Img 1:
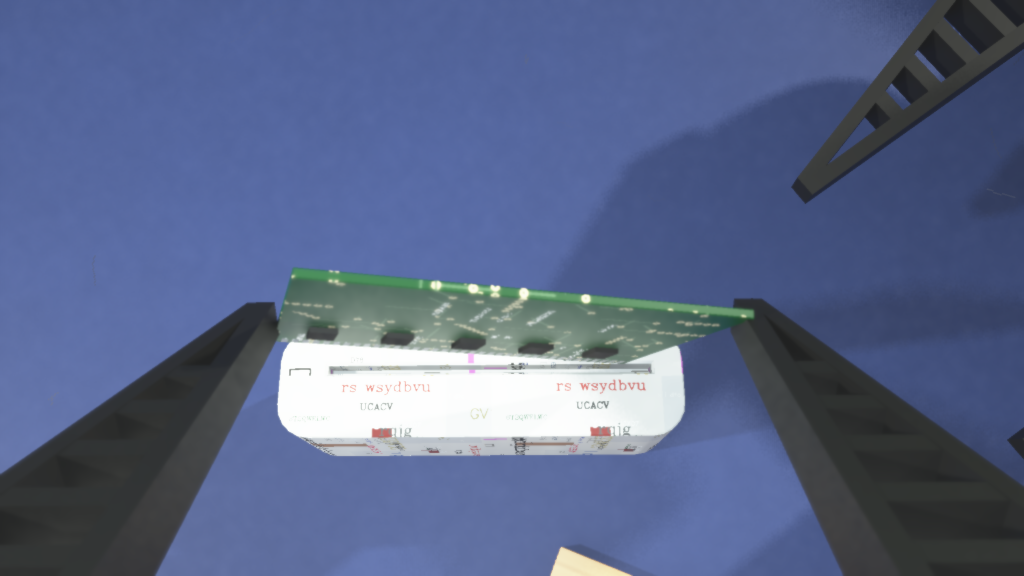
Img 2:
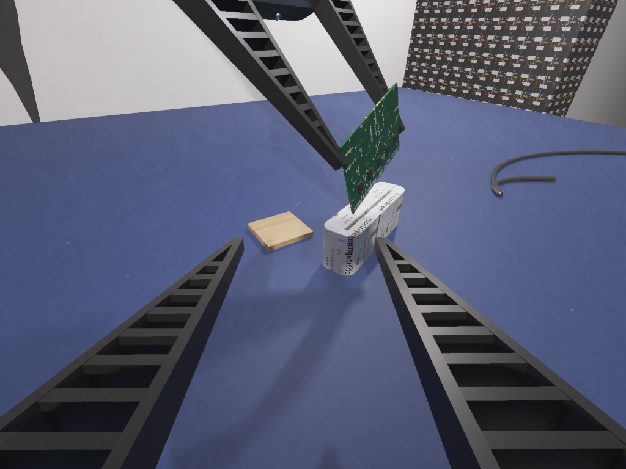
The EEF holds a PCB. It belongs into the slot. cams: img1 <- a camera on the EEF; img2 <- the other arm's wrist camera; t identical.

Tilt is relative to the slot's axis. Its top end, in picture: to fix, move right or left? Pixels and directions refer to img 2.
right
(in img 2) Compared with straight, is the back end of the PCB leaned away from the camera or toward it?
Toward the camera
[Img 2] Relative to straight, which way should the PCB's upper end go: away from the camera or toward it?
Its upper end should go away from the camera.
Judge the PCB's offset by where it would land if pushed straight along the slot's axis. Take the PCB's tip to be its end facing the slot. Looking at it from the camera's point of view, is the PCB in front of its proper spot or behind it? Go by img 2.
behind
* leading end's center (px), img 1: [459, 349]
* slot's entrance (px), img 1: [489, 368]
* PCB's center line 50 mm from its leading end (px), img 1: [543, 296]
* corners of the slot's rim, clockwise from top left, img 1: [333, 365], [646, 362], [647, 371], [332, 373]
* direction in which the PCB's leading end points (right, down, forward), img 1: [-0.32, 0.23, 0.92]
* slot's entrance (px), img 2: [371, 207]
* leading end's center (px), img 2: [377, 178]
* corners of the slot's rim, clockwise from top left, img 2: [345, 228], [389, 189], [392, 190], [348, 229]
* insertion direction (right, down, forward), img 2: [-0.02, 0.83, 0.55]
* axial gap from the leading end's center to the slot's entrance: 20 mm
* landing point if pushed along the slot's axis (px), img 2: [373, 204]
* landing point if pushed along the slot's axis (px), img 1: [466, 371]
